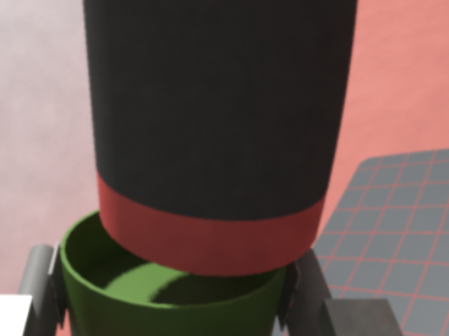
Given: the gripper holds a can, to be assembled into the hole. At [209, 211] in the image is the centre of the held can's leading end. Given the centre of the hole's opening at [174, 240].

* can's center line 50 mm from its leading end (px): [219, 37]
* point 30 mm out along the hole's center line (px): [176, 141]
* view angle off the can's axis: 59 degrees
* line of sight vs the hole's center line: 62 degrees
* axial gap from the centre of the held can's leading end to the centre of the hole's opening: 9 mm
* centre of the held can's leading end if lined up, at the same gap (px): [175, 213]
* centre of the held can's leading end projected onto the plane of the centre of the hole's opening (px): [207, 237]
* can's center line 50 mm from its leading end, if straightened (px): [216, 35]

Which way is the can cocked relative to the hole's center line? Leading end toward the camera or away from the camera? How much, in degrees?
away, 7 degrees

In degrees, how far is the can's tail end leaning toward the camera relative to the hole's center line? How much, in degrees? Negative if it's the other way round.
7

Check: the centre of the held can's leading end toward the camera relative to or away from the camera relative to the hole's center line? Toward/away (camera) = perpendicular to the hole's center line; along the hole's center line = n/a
away

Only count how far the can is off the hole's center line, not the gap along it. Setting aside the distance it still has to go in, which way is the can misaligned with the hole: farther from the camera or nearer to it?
Farther

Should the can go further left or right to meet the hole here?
left

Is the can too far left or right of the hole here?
right
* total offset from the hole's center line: 10 mm
